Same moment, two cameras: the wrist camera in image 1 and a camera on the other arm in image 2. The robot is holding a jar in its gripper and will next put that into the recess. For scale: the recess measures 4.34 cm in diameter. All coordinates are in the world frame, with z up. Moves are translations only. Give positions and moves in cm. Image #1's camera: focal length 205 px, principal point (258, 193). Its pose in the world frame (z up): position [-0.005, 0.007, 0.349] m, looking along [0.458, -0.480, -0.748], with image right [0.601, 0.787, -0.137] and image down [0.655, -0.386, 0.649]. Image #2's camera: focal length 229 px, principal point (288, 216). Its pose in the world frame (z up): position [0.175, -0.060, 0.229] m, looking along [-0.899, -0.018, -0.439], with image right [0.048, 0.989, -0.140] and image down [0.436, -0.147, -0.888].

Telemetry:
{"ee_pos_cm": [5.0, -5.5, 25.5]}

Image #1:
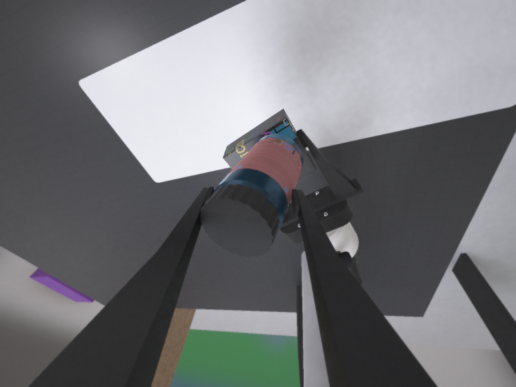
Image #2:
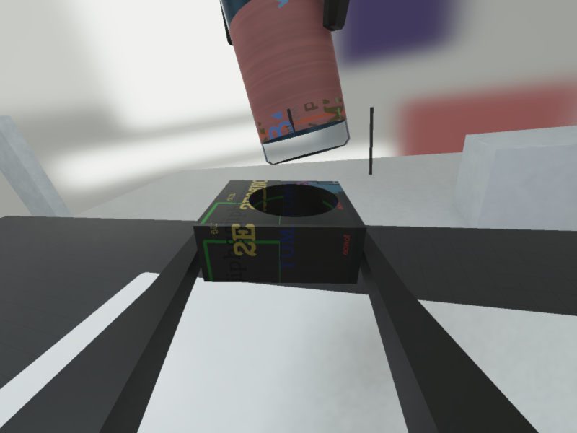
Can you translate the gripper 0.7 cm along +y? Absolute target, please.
[5.0, -4.8, 25.5]
